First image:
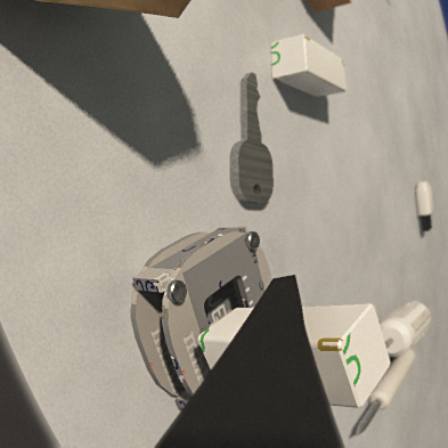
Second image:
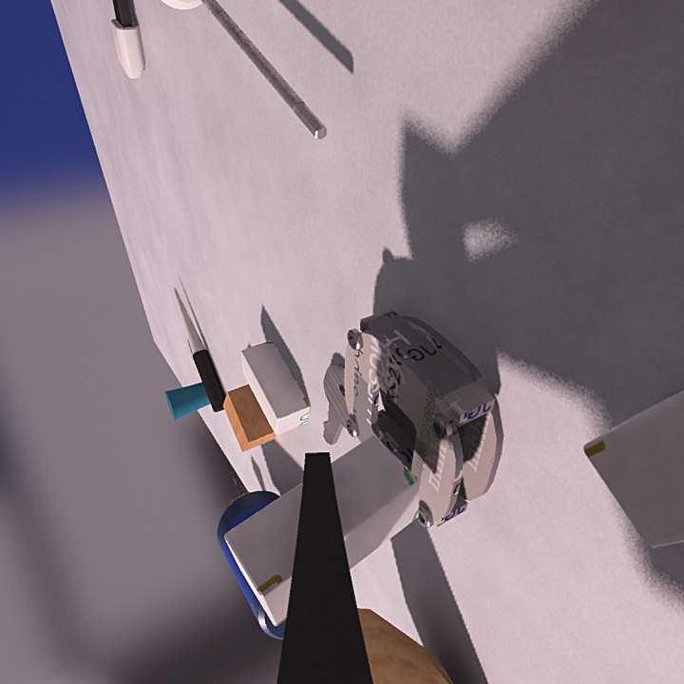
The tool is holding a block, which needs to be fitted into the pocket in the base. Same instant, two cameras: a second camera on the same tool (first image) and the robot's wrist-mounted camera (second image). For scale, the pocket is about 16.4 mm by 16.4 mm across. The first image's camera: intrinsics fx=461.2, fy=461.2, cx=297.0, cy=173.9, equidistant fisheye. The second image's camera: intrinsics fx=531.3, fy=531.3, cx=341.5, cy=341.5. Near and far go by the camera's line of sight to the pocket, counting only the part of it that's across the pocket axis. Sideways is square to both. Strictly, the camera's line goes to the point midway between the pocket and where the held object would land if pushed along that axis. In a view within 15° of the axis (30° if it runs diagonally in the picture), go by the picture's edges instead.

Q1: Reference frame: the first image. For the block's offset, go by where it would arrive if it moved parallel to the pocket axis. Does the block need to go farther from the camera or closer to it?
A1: Farther from the camera, by 9.2 mm.

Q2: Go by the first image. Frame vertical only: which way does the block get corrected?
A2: Toward the top

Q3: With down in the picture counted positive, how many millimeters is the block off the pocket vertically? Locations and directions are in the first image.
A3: 7.8 mm

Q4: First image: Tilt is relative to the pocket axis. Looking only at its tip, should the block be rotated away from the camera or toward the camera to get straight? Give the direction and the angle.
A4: Toward the camera, 8°

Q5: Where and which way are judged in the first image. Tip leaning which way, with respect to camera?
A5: Away from the camera.

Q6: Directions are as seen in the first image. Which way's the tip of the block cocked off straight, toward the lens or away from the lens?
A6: Away

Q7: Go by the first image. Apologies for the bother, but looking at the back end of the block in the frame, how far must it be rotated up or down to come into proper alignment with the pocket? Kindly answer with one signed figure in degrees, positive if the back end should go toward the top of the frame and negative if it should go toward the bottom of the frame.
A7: -3°

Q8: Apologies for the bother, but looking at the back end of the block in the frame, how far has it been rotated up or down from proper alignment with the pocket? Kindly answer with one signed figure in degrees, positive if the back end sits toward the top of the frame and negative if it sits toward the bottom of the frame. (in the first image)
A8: +3°
